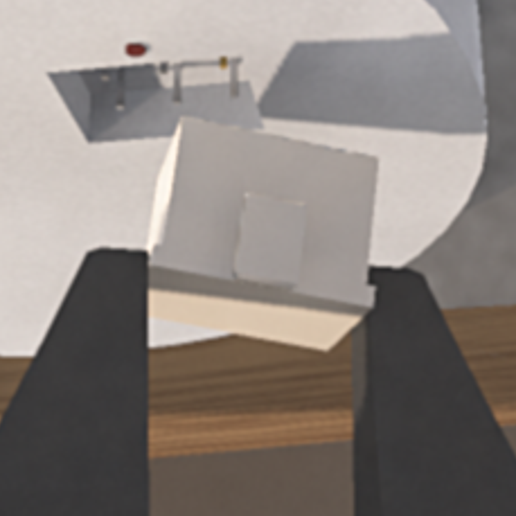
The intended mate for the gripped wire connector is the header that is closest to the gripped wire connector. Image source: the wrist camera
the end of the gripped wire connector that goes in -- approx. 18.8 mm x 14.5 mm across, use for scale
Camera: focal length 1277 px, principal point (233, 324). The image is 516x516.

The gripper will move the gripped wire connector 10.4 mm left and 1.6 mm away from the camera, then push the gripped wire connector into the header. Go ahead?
No. Tilt the gripped wire connector's rear end 7 degrees right, pivoting on its leading end. Twist it 22 degrees counterclockwise, as seen from its rear end. Then make that move, and guide it straight in.

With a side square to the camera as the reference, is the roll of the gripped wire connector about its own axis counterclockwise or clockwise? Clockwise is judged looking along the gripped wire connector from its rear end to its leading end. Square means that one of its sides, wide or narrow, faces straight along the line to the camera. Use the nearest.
Clockwise

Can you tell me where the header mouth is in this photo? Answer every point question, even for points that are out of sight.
(159, 102)

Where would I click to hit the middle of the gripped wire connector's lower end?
(264, 165)

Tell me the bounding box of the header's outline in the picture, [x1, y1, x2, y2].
[46, 54, 264, 143]

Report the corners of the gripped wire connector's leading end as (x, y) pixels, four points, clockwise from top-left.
(182, 113), (379, 155), (336, 211), (159, 175)

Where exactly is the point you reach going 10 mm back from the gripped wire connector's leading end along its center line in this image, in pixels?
(251, 260)

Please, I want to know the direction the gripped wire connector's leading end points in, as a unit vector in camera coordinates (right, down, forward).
[0.13, -0.94, 0.31]

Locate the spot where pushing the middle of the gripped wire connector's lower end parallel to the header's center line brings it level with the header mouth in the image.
(264, 95)

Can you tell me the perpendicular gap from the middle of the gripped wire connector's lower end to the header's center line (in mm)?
10.6
